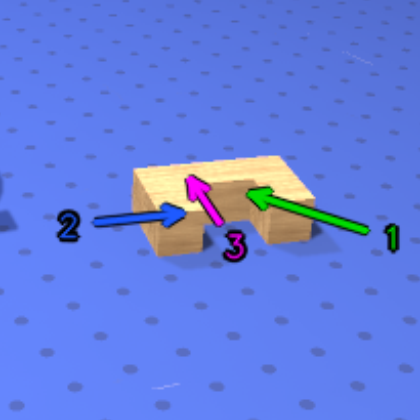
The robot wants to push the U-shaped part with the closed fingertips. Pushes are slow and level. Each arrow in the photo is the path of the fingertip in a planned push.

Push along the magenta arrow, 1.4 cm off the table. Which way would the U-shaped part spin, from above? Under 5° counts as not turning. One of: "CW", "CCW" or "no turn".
CW
